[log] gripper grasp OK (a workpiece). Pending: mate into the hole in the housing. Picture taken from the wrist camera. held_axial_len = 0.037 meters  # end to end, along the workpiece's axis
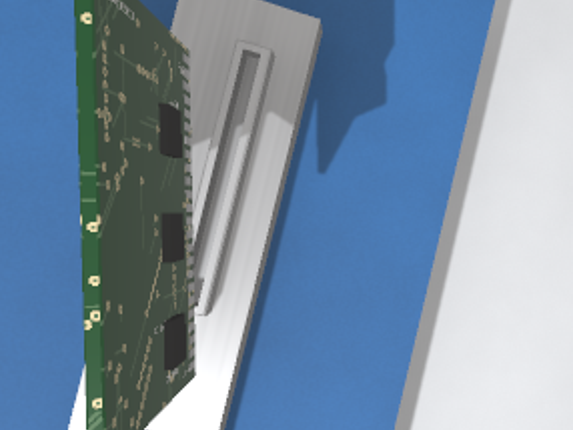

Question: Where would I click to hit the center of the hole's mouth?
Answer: (220, 177)

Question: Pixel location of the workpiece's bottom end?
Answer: (186, 214)

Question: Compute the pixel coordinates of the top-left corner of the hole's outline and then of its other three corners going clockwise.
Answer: (243, 48), (260, 53), (197, 307), (178, 304)

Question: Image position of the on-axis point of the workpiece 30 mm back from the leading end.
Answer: (115, 216)

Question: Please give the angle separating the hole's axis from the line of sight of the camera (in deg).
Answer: 10°

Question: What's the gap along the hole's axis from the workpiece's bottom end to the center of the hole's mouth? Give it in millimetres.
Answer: Hard to tell when looking along the axis: about 21 to 36 mm. A look from the side would help.

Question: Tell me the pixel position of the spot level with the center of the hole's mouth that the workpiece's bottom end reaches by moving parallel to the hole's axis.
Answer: (223, 215)

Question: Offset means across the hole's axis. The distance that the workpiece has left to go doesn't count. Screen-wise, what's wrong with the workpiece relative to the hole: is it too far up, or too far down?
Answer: It's too far down on the screen.

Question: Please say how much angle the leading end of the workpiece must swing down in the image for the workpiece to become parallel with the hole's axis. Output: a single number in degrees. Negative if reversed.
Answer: 0

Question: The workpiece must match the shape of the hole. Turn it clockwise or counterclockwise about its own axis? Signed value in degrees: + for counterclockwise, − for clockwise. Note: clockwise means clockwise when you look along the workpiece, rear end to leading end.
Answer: -13

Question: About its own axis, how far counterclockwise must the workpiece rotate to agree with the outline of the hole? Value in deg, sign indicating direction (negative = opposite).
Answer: -13
